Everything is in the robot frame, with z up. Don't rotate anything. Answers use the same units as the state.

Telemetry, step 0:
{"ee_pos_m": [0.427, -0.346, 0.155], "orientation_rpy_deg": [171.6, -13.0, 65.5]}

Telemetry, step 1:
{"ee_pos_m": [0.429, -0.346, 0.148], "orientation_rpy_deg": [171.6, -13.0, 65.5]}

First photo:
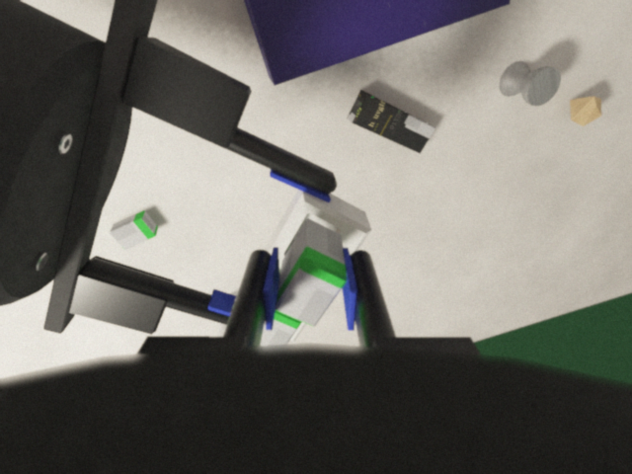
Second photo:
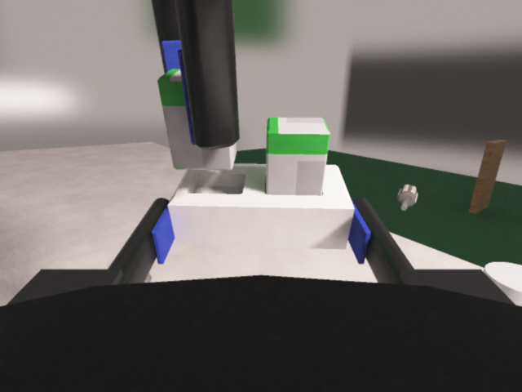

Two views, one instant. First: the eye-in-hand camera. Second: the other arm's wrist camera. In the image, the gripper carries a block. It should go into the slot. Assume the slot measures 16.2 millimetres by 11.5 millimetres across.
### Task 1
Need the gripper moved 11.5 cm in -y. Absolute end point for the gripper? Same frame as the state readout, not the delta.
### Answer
[0.429, -0.461, 0.148]
